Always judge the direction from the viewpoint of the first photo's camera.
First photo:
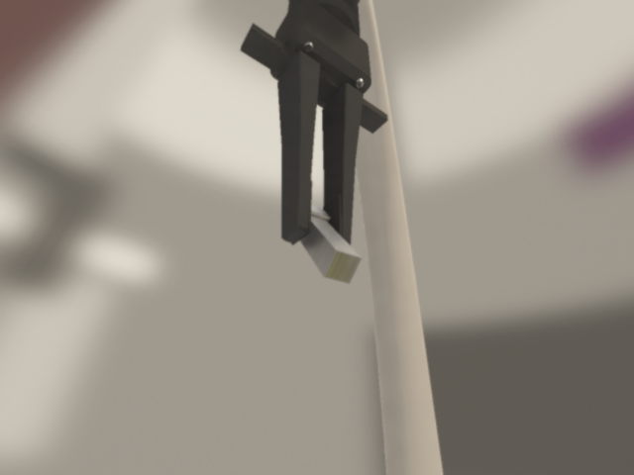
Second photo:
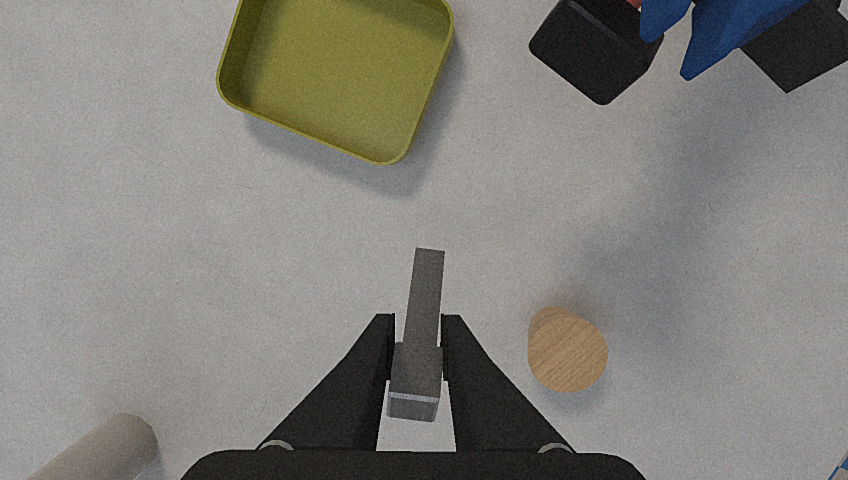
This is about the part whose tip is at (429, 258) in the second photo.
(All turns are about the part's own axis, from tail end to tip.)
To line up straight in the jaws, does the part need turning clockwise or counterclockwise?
clockwise
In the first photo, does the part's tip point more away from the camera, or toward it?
toward
